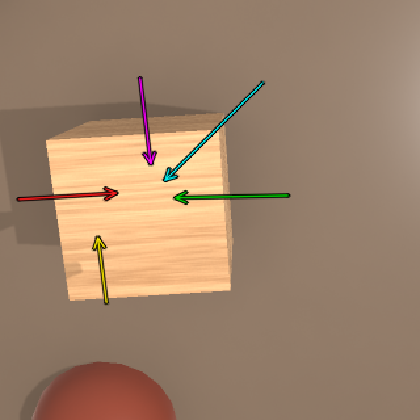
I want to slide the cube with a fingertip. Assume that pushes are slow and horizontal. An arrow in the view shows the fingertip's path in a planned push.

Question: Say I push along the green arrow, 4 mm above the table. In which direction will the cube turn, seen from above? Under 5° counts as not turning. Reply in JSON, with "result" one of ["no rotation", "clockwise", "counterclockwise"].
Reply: {"result": "clockwise"}
